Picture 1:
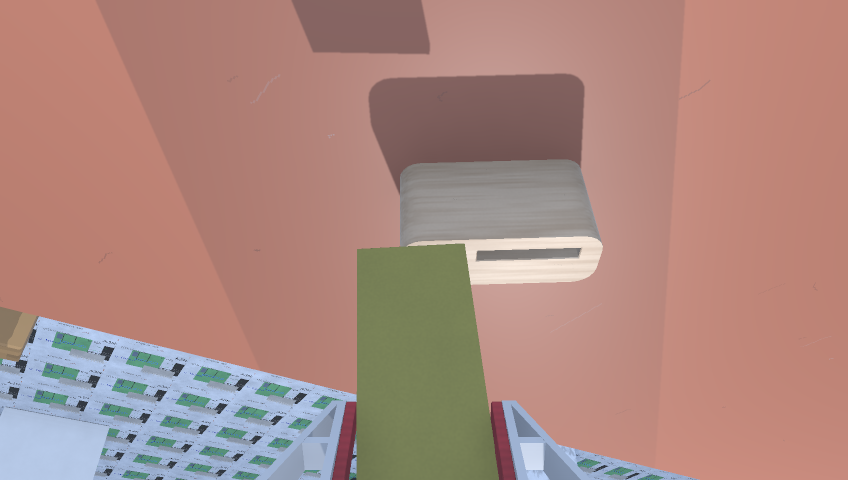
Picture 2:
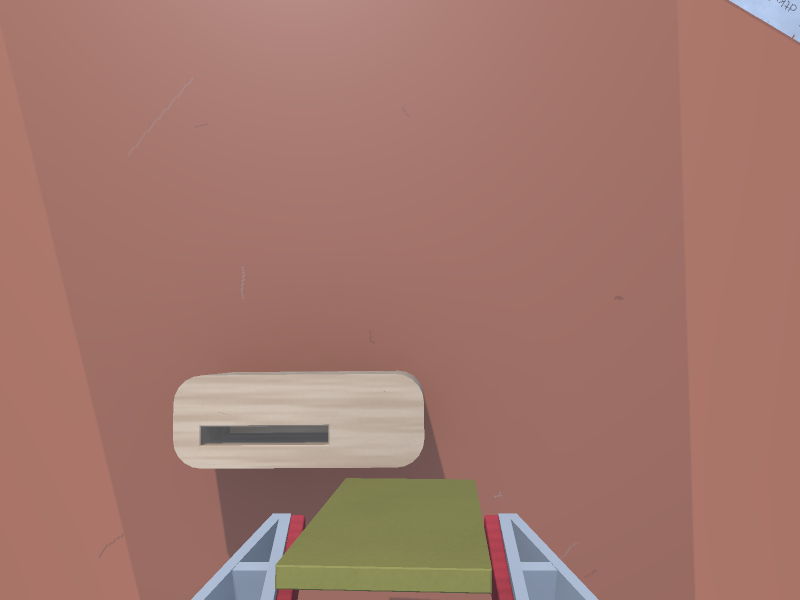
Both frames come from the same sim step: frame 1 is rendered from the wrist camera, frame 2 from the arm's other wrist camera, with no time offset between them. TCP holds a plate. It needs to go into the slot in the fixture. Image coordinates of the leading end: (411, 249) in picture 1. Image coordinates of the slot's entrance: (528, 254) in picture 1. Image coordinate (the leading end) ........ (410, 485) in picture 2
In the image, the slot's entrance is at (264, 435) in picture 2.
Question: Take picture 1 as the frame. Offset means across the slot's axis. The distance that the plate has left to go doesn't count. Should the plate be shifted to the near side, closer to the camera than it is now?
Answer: No

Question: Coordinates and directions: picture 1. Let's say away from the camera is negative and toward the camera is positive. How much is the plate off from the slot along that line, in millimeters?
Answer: +14.8 mm

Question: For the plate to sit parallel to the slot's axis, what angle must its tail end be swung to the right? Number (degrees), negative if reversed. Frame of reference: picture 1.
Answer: -2

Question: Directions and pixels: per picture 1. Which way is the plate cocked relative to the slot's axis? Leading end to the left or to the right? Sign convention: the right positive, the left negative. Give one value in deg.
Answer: -2
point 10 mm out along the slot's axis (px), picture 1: (533, 282)
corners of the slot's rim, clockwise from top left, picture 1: (477, 251), (581, 248), (578, 257), (476, 260)
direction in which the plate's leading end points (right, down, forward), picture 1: [-0.07, -0.76, 0.65]
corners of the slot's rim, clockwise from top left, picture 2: (200, 426), (328, 425), (328, 444), (200, 445)
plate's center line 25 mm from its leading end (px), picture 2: (403, 507)
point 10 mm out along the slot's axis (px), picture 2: (255, 440)
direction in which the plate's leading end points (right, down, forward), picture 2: [0.07, 0.06, 1.00]
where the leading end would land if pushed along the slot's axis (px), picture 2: (410, 481)
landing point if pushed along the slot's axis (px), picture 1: (410, 233)

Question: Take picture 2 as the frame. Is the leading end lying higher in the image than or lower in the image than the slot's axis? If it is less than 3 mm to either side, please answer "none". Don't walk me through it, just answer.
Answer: lower
